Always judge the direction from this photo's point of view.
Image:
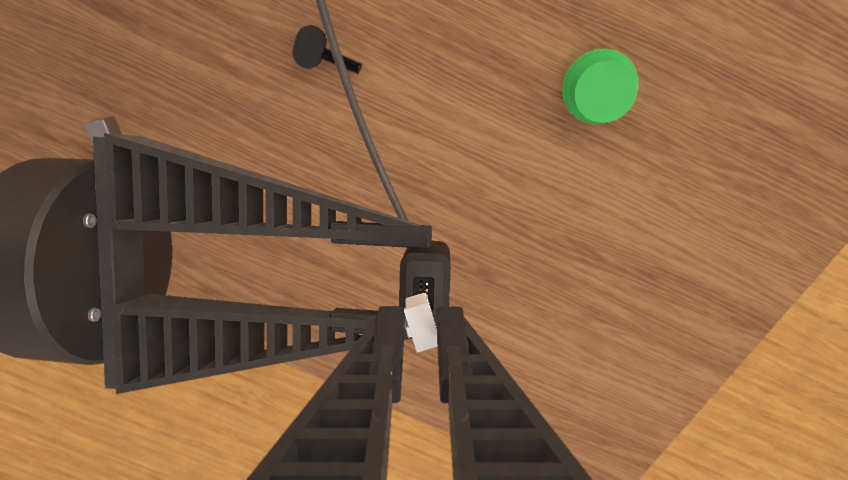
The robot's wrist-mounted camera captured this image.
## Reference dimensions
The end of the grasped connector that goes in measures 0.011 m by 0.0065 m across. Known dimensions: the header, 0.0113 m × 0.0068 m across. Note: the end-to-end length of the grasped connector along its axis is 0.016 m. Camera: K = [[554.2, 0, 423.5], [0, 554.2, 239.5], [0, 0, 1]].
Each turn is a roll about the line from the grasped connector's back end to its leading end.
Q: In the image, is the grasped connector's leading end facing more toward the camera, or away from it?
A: Away

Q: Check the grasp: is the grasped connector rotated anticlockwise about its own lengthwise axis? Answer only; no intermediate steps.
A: Yes
